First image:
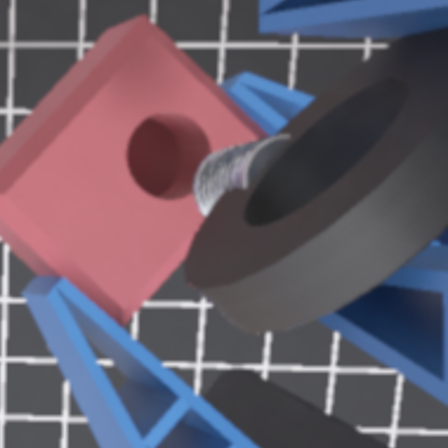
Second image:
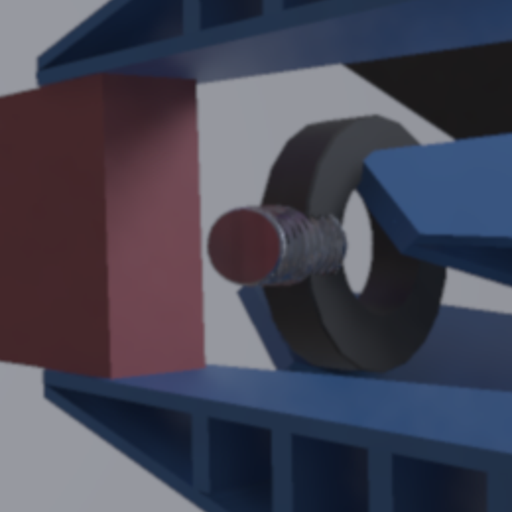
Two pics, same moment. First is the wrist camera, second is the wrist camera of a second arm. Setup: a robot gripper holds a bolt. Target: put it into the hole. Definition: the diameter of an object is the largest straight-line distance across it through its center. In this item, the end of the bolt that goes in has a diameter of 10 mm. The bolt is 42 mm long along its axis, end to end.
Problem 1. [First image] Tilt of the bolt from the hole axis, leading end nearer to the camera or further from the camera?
Further

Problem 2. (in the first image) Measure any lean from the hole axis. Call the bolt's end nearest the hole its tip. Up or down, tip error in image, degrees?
Down 3°

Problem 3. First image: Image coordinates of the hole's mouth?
(169, 155)

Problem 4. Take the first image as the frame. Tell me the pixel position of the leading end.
(234, 189)

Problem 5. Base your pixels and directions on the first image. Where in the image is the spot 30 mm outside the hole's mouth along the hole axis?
(290, 145)

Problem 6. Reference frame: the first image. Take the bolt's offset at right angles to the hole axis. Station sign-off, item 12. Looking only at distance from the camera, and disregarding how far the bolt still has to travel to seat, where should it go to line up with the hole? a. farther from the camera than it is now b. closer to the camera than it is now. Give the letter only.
b

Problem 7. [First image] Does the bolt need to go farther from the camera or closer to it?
Closer to the camera, by 2.3 mm.

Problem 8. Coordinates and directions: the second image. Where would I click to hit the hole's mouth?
(135, 260)

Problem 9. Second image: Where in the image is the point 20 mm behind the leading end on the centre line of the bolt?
(337, 244)

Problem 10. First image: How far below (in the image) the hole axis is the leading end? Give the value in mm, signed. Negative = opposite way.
4.3

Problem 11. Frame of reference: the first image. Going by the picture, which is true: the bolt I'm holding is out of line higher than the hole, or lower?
lower

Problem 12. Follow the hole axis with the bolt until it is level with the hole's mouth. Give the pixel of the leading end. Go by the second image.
(168, 249)

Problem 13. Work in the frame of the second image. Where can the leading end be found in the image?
(242, 246)

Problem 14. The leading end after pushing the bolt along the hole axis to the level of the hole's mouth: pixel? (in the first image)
(189, 190)

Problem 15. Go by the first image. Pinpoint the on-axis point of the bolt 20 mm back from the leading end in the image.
(321, 178)
